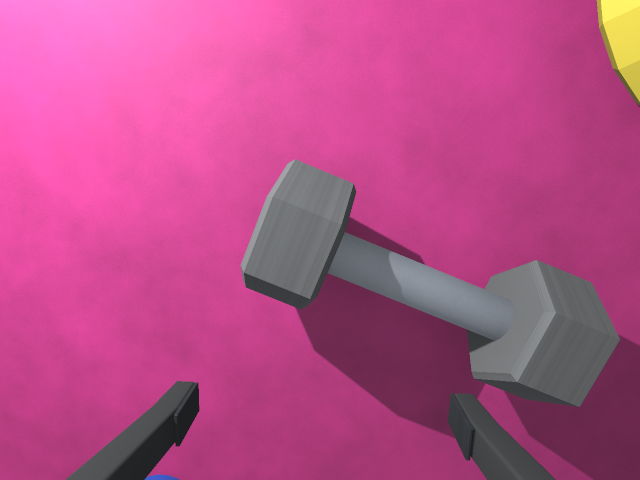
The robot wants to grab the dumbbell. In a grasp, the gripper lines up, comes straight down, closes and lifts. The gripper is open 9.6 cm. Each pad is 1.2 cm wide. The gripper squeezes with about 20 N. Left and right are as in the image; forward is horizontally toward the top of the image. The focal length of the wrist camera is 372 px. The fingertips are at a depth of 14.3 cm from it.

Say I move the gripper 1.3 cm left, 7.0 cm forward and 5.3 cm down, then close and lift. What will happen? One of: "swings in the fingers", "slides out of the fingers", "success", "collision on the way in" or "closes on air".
slides out of the fingers

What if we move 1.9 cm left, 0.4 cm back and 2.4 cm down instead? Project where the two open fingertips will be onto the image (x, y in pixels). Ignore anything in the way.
(177, 371) and (388, 380)
